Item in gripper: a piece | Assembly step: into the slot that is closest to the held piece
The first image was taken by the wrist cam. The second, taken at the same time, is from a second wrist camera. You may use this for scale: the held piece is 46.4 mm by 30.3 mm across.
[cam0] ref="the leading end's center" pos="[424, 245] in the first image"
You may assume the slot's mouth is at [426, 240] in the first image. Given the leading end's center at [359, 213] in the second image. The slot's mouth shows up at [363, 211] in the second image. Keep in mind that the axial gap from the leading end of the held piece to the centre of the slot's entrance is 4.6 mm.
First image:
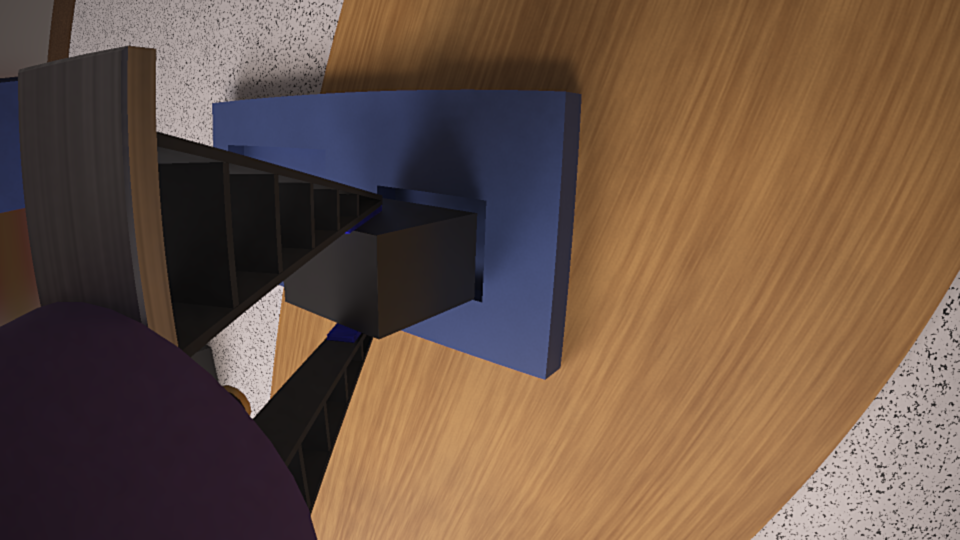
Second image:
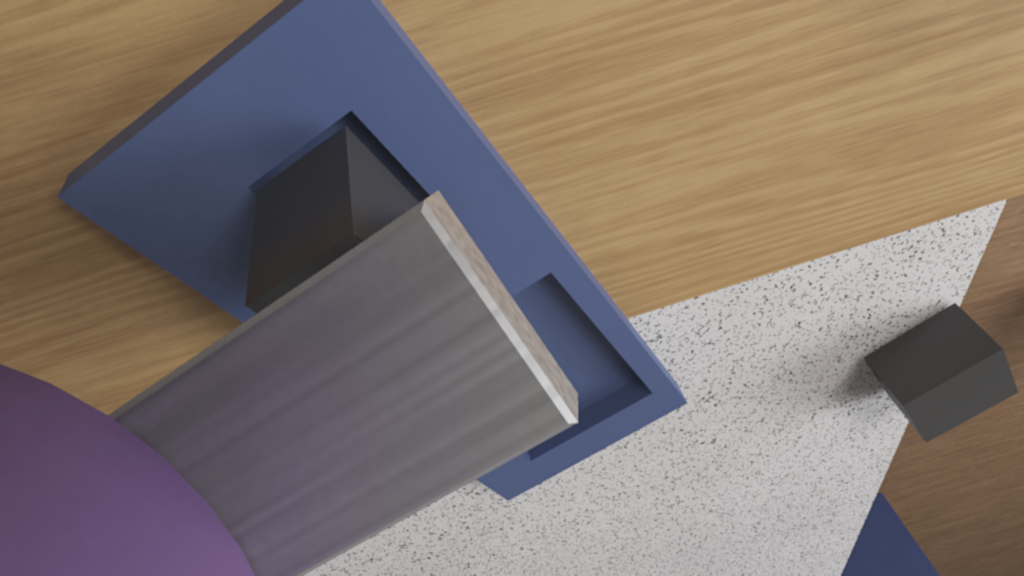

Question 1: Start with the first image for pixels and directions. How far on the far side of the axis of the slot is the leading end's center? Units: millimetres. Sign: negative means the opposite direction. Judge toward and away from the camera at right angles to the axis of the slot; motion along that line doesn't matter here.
-2.4

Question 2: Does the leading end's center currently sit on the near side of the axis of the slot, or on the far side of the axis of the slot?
Near side

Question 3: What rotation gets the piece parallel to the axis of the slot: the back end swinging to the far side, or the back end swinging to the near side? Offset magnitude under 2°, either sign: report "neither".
neither

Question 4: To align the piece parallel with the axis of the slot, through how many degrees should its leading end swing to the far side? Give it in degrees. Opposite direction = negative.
0
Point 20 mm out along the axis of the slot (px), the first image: [388, 250]
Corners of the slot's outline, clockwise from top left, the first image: [377, 185], [486, 200], [482, 302], [378, 273]
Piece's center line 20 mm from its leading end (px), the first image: [385, 256]
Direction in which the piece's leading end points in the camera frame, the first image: [0.58, -0.21, 0.79]
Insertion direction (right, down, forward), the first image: [0.58, -0.21, 0.79]
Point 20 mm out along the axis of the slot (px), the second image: [367, 254]
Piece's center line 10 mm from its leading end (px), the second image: [361, 234]
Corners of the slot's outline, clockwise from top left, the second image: [247, 187], [351, 110], [465, 233], [373, 294]
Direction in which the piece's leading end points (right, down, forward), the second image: [-0.22, -0.66, 0.72]
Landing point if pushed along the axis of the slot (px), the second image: [358, 204]
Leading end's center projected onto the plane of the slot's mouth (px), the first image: [432, 243]

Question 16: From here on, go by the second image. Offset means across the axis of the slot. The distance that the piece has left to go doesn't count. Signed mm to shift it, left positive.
-1.2 mm
